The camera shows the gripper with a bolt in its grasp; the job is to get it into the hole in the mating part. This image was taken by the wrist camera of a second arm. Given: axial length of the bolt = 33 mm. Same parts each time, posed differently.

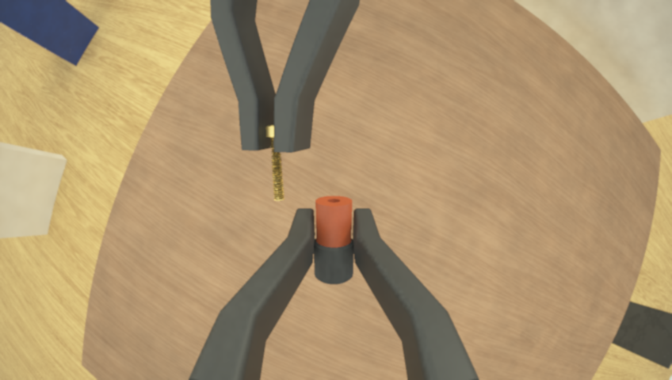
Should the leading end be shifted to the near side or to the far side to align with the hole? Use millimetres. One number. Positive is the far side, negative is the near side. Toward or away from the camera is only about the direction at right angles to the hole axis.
9
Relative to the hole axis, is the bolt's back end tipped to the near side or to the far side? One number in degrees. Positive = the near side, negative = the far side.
-3
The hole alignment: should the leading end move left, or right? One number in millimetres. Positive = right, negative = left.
25
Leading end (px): (279, 199)

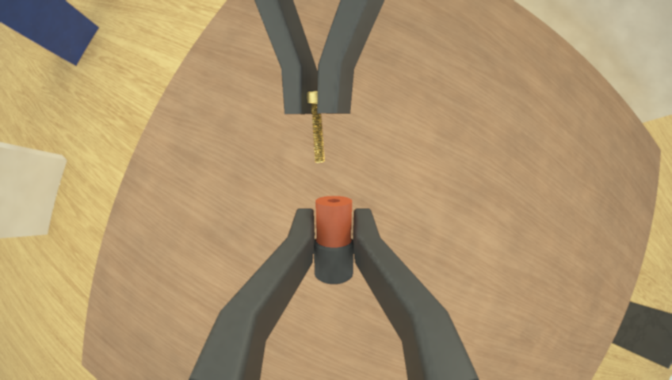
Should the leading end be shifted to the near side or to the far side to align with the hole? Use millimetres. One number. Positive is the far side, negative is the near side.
-2
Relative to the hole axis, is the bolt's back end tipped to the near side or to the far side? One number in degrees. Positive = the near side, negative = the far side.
7
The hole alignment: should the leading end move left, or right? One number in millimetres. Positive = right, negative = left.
7
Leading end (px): (319, 161)

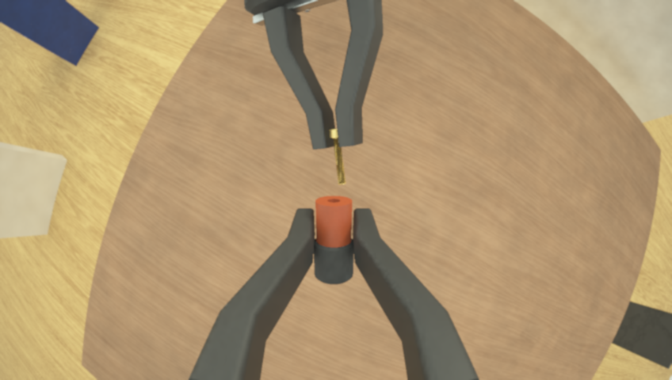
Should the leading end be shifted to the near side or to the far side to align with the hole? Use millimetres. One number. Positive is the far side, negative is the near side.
-35
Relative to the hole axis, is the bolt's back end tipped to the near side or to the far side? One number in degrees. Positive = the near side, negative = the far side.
-2
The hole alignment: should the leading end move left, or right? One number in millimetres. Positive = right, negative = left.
-4
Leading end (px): (342, 183)

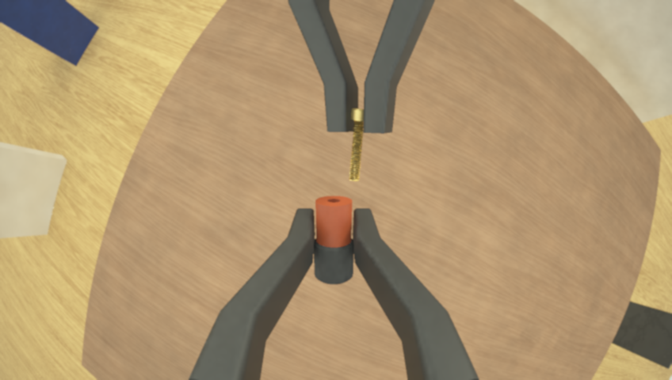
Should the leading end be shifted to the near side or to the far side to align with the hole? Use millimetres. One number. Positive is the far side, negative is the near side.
1
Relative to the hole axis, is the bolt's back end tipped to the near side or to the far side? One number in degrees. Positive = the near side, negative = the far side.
5
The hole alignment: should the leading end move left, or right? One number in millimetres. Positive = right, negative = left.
-9
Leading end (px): (353, 179)

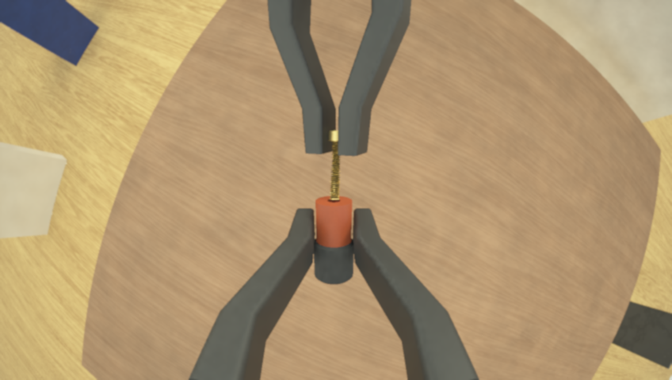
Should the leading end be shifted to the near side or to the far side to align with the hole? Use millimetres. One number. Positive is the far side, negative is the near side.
-1
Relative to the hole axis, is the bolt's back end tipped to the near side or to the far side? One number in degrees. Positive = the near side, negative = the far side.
-7
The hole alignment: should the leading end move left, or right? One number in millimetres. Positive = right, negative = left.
0
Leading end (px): (334, 199)

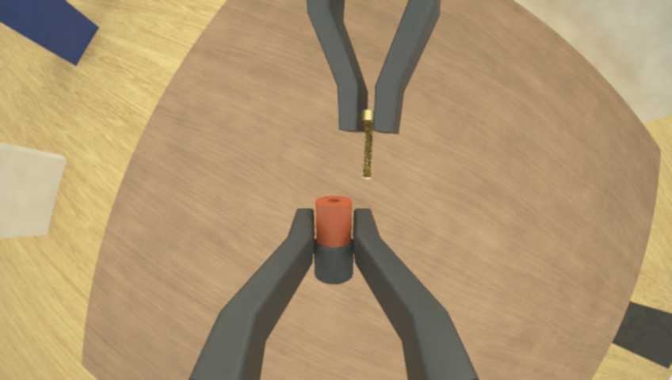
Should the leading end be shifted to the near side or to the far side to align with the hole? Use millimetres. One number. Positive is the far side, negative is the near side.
-4
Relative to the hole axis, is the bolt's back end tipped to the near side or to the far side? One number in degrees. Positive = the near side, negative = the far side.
-5
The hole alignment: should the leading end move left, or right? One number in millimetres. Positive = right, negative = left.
-16
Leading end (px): (366, 178)

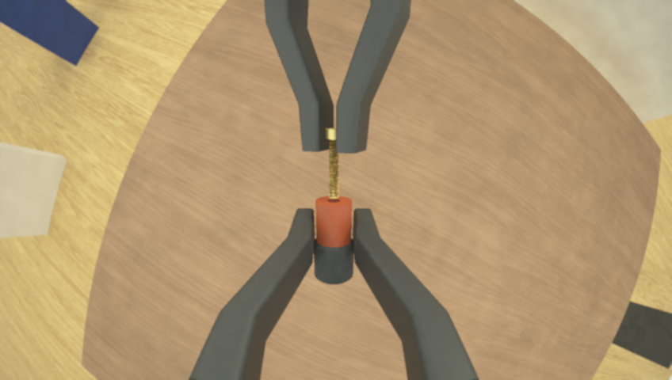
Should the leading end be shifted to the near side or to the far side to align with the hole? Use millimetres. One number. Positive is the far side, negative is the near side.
0
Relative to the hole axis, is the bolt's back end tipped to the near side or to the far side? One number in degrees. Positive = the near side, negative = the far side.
0
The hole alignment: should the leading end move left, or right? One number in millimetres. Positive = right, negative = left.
0
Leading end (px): (333, 197)
